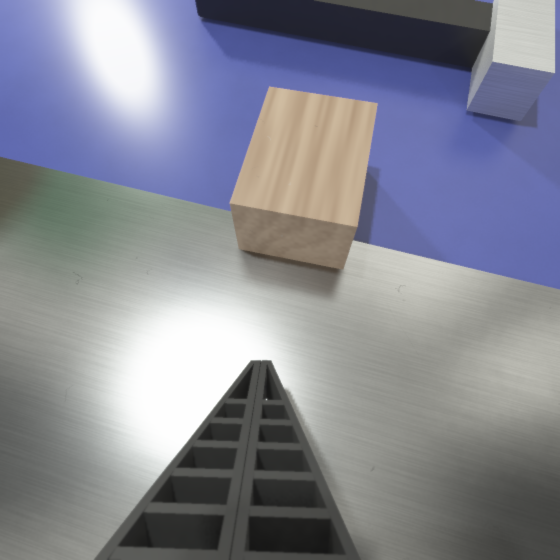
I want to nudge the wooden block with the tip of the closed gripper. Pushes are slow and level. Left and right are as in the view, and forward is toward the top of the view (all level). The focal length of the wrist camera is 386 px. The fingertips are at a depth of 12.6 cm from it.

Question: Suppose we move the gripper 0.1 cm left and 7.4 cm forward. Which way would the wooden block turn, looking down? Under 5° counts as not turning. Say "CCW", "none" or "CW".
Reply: CW

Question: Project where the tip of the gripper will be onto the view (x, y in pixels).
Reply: (262, 192)

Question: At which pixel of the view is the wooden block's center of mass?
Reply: (306, 178)

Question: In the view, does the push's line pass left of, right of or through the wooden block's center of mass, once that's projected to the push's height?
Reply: Left of it
